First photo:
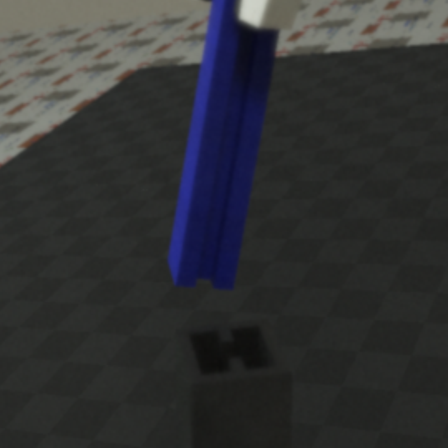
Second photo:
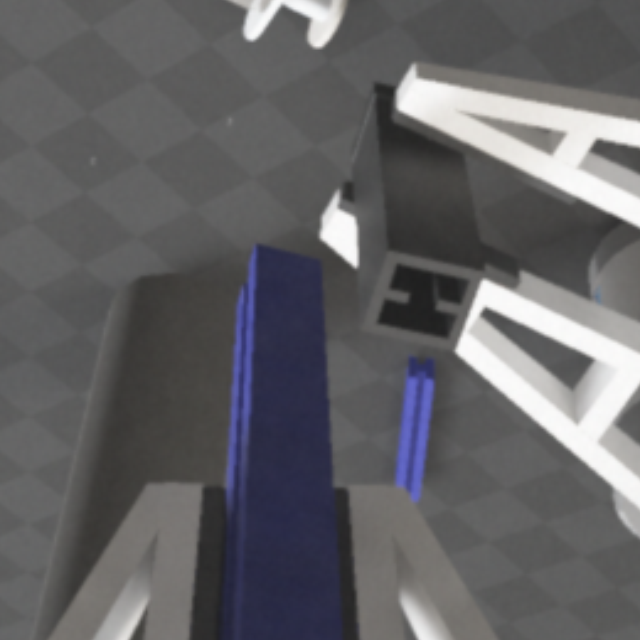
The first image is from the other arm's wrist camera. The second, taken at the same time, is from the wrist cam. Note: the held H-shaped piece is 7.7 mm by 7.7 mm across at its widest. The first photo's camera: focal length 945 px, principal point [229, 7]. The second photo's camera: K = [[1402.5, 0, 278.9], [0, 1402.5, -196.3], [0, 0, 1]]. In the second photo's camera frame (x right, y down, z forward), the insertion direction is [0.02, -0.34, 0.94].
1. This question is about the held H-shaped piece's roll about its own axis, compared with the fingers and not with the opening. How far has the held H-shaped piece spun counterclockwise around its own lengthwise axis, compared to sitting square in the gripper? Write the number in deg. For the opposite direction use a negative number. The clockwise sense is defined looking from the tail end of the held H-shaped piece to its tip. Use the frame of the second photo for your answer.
-15
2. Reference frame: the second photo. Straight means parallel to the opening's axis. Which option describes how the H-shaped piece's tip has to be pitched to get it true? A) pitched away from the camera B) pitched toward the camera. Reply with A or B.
B
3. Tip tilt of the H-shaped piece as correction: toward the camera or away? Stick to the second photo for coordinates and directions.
As correction, the tip should be tilted 10° toward the camera.
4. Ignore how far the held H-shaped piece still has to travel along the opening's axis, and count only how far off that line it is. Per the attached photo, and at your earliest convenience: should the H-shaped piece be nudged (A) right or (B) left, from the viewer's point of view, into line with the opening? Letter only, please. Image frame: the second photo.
A
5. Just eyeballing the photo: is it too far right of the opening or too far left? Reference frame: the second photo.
It's too far left.
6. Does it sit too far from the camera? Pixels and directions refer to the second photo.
No.
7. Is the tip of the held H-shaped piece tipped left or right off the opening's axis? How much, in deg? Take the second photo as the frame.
left, 1 deg
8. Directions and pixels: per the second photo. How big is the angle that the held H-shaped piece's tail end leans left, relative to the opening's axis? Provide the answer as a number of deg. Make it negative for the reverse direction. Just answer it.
-1
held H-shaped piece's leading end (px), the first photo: [199, 274]
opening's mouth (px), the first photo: [231, 349]
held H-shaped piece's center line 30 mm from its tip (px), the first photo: [237, 57]
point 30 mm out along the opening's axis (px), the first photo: [231, 104]
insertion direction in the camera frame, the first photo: [0.00, 0.98, 0.21]
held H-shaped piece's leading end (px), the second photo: [279, 281]
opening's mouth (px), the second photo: [422, 301]
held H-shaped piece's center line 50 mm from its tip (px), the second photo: [278, 605]
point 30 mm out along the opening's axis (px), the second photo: [448, 517]
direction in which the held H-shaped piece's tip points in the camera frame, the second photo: [0.00, -0.17, 0.99]
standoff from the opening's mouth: 1.0 mm
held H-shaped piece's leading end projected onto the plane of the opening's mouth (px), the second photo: [279, 276]
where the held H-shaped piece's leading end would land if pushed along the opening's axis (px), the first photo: [199, 281]
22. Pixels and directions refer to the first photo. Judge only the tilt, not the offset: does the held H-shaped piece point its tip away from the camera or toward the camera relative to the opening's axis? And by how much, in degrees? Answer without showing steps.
toward, 4 deg
